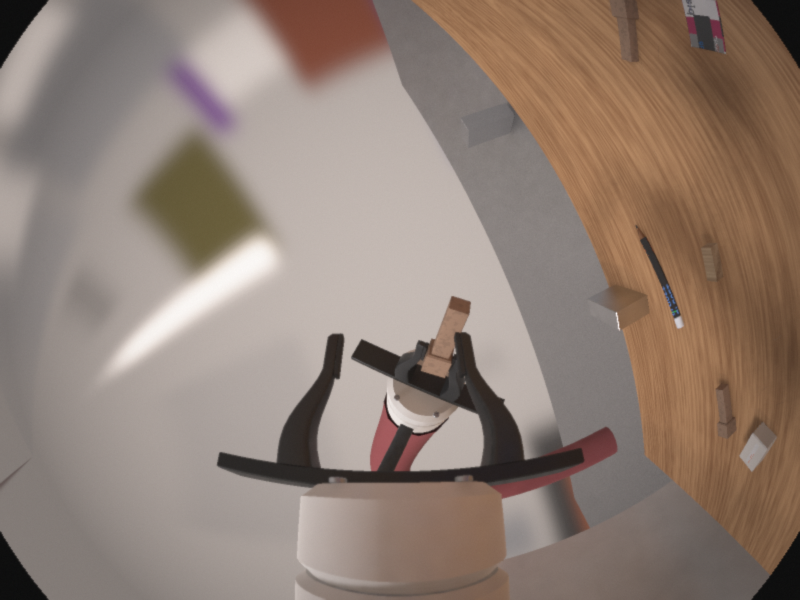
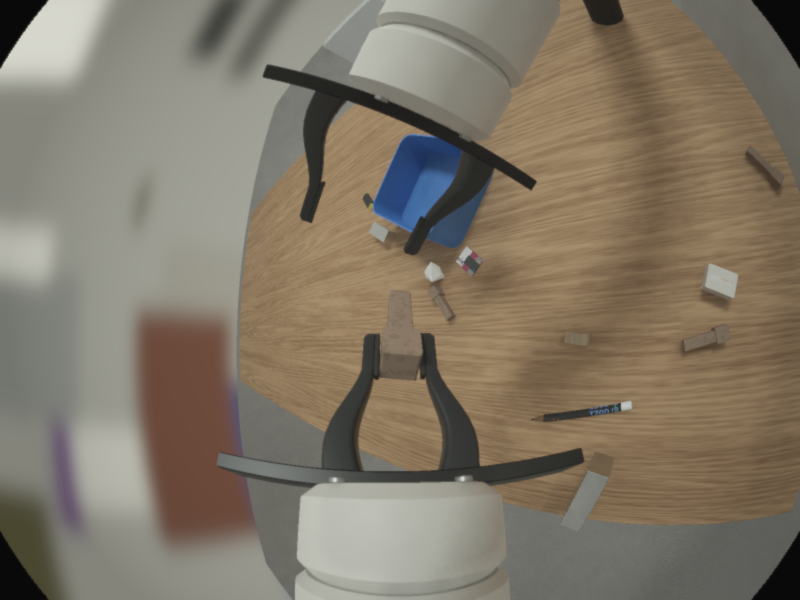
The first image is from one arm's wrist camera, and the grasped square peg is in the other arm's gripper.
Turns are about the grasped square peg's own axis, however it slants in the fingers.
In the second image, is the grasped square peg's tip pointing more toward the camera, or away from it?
Away
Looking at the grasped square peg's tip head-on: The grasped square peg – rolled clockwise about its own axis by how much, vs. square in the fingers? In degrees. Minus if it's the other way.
-8
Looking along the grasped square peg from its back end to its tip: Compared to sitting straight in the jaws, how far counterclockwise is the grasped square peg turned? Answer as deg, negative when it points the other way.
-8
